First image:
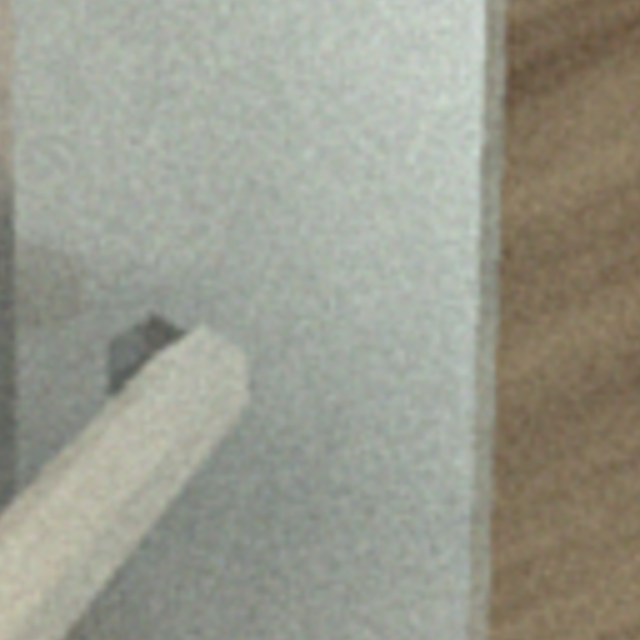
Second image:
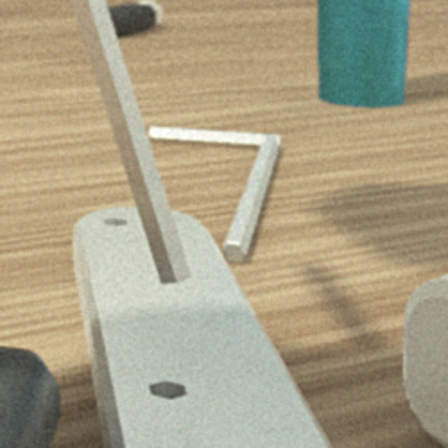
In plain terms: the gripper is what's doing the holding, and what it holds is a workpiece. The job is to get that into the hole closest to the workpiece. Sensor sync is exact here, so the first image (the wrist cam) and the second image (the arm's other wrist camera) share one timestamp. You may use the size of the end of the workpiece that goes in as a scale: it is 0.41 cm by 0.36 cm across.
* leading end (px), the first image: (205, 376)
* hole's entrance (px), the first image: (154, 366)
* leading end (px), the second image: (175, 278)
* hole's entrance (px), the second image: (168, 390)
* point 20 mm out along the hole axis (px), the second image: (169, 216)
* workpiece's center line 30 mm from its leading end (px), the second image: (97, 30)
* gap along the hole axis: 12.0 mm
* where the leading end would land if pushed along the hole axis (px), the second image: (174, 380)
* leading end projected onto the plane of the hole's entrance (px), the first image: (178, 313)

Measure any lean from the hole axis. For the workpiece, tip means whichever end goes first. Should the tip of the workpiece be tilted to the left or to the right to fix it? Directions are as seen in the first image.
The tip should be tilted to the left.

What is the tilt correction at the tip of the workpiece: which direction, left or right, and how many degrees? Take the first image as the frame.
Left, 18°

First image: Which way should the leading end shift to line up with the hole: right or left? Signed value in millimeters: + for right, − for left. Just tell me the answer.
-1.0

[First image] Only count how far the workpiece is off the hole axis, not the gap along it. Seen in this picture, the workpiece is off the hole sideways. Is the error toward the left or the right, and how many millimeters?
Toward the right, 1.0 mm

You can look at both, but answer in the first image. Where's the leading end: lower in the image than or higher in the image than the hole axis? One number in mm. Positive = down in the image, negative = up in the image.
-2.4

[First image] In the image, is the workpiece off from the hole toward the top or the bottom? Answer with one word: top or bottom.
top
